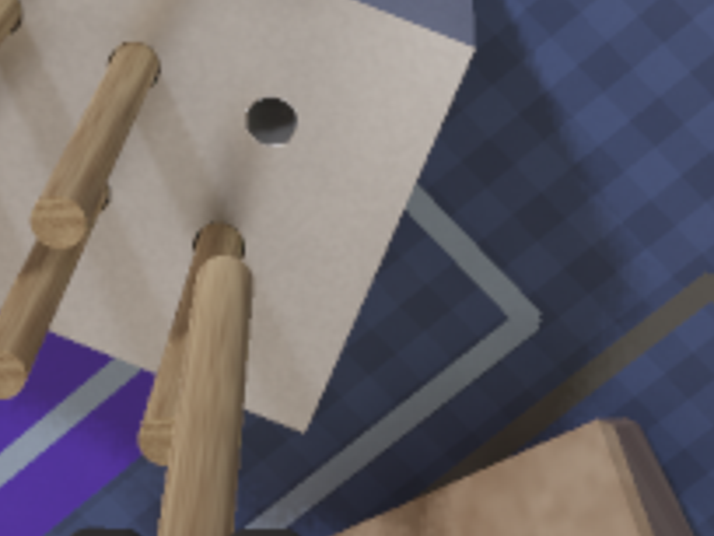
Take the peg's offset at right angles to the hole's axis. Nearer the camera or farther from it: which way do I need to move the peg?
Farther from it.

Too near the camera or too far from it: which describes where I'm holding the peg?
Too near the camera.

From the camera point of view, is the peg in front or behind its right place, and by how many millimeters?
In front, 2.2 mm

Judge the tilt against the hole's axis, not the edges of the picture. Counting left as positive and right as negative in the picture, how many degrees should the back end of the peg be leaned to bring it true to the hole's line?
4°

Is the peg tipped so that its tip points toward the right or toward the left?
Its tip points toward the left.
